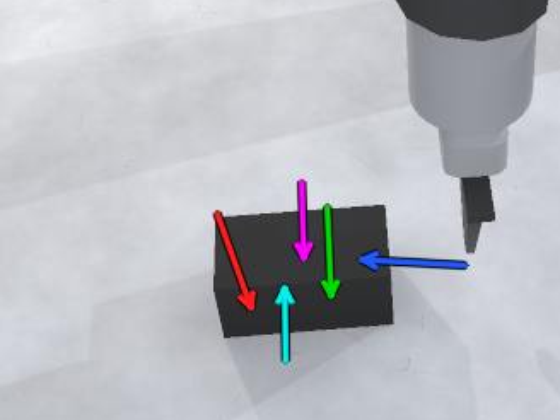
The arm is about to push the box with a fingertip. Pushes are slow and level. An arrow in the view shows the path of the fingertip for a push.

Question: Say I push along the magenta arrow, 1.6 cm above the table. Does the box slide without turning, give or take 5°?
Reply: Yes.
